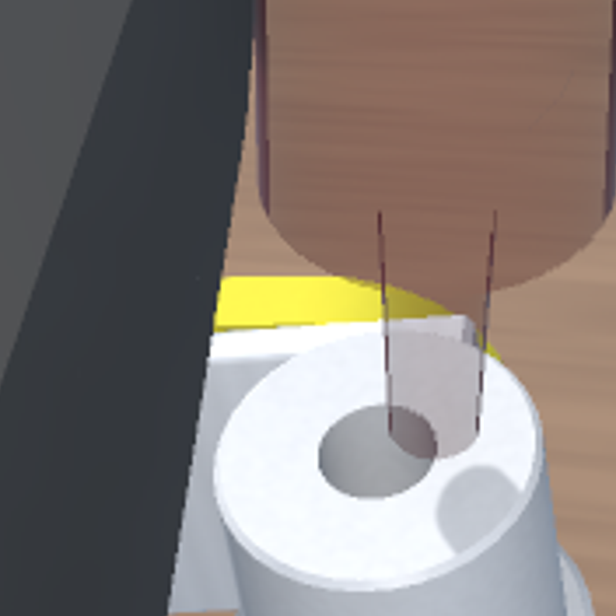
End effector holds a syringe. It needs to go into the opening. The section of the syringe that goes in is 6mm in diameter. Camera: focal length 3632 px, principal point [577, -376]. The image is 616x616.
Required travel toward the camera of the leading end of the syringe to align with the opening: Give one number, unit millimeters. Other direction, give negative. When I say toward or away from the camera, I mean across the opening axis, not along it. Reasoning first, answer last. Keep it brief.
Leading end at [434, 426], opening at [377, 451]
Gap along the axis ≈ 2.0 mm
Pushed straight in, it lands at [438, 452]
Its miss has a component of 11.9 px toward the camera
Scale that way ≈ 14.62 px/mm
Offset = 11.9 / 14.62 = 0.8 mm
So: -0.8
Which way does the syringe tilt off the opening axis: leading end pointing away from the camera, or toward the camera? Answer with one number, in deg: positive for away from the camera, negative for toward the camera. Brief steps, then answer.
If it were straight, the syringe would be seen about 41° from end-on
It's seen about 45° from end-on
Its tail end leans 45 - 41 = 4° away from the camera, so its leading end points toward the camera
So: -4
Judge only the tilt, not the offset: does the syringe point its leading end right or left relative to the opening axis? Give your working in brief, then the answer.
Leading end at [434, 426]
20 mm back along its center line: [438, 133]
If it were straight, that would be at [390, 157]
The difference has a component of 51.1 px right
At about 20.27 px/mm, that's 51.1 / 20.27 = 2.5 mm
Its tail end leans asin(2.5 / 20) = 7° that way, so its leading end points left
So: Left
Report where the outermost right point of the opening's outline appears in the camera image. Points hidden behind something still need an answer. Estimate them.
[436, 440]
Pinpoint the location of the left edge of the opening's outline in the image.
[318, 462]
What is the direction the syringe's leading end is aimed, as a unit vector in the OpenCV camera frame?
[-0.03, 0.85, 0.53]
